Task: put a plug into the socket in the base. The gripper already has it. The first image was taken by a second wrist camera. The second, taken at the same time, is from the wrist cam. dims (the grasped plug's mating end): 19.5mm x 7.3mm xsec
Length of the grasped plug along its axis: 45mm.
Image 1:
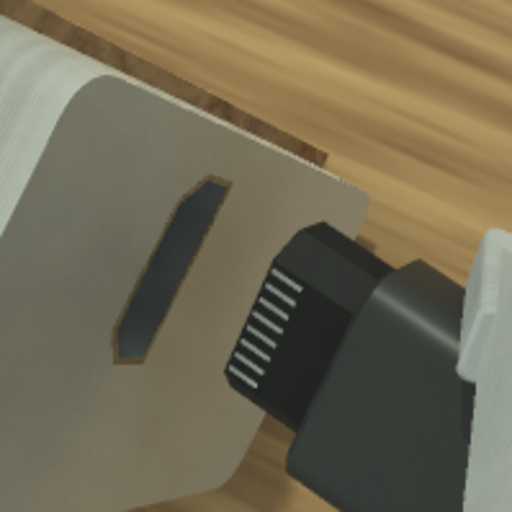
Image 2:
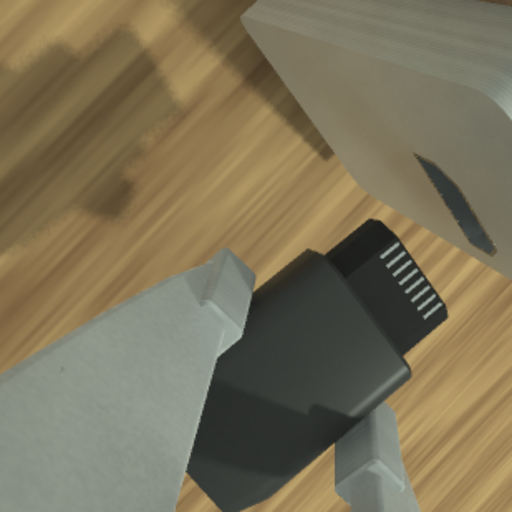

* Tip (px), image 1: [266, 307]
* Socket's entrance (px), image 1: [166, 270]
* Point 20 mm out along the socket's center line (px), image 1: [331, 362]
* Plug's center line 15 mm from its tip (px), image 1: [387, 390]
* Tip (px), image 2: [413, 268]
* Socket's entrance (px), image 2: [460, 210]
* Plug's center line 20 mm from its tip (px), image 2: [314, 350]
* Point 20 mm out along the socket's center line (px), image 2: [367, 298]
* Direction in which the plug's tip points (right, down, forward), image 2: [0.77, -0.63, 0.13]
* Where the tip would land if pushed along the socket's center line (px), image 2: [466, 218]
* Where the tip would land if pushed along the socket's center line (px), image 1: [172, 255]
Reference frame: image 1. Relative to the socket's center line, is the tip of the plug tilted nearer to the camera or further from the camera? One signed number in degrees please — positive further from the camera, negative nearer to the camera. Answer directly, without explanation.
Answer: -1
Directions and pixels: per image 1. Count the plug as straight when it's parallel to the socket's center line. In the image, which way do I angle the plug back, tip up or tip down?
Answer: Tip down
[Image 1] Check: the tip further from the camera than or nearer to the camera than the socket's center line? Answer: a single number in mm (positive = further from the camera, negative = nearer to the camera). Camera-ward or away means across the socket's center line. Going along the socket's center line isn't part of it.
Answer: -1
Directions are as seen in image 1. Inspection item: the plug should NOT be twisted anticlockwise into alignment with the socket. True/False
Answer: True
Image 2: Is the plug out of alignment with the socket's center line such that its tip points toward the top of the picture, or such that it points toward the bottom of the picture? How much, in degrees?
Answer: Down, 4°
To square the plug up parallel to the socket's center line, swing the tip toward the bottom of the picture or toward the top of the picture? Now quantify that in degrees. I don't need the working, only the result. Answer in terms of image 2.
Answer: Up, 4°
